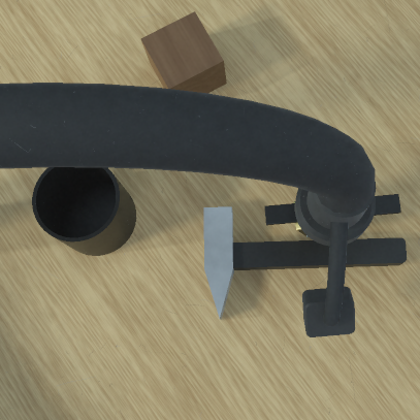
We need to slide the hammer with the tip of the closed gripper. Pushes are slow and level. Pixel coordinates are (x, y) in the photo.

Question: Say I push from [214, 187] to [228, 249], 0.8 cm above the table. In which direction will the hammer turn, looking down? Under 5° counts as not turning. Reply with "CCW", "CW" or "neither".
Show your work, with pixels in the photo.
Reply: In the photo, it goes mostly down.
The center of mass is at [228, 253].
The push's line passes through the center of mass.
Pushing down, through the center of mass, slides it with almost no turn.
Answer: neither
